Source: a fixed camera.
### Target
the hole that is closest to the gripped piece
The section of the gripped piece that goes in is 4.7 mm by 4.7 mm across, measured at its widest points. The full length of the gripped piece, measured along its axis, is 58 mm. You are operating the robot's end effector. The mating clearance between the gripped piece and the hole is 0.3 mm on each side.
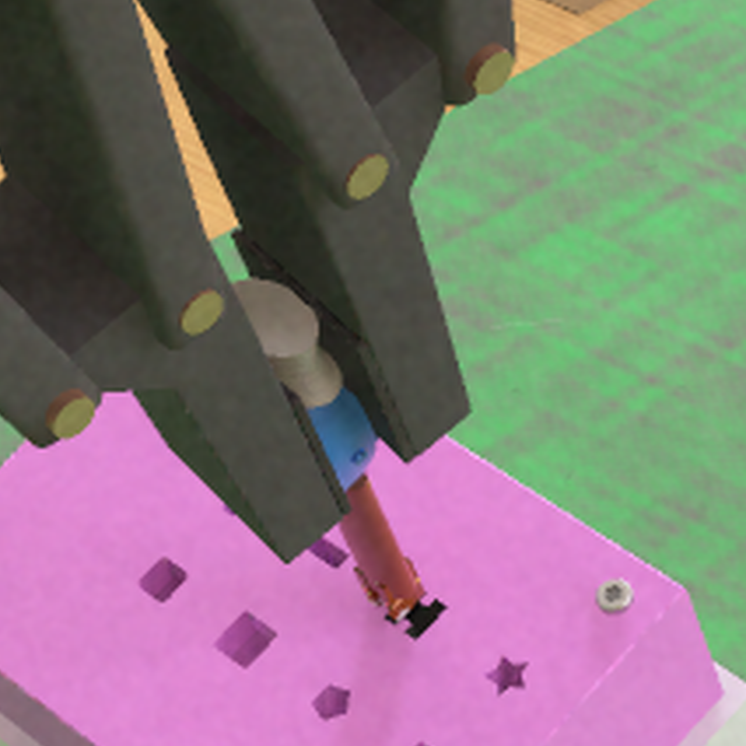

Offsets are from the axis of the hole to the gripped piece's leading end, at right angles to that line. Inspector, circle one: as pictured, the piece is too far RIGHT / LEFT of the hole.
Left

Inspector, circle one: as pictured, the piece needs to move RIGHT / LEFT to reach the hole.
Right

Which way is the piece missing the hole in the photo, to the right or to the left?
It's missing it to the left.

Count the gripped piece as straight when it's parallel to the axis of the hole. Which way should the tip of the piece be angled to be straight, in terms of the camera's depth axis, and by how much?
Toward the camera, 1.8°

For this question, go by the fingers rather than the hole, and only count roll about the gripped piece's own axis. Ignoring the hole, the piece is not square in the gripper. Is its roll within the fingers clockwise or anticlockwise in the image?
Anticlockwise

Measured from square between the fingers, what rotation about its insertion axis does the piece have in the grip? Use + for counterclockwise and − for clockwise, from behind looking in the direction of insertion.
9.1°

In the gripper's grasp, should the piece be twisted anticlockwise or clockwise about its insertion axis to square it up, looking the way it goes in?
Clockwise

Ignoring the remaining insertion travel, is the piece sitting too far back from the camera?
Yes.

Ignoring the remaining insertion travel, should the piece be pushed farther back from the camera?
No.
